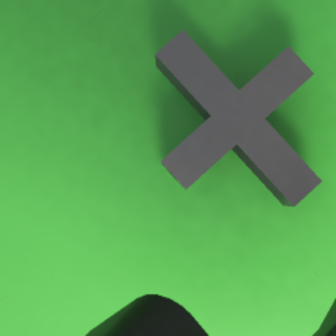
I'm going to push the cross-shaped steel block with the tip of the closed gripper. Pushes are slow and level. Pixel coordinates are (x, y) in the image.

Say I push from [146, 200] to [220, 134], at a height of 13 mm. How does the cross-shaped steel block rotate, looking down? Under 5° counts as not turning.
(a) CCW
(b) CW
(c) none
c
